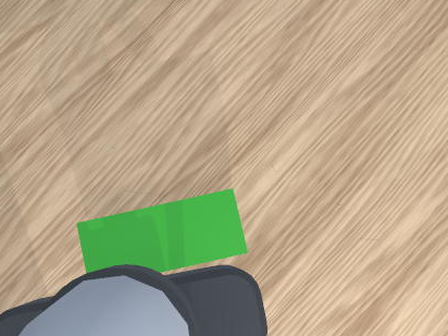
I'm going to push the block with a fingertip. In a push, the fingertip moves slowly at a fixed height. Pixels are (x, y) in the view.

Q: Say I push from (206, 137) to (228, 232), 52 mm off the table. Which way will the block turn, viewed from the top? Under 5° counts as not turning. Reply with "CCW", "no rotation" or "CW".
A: CW
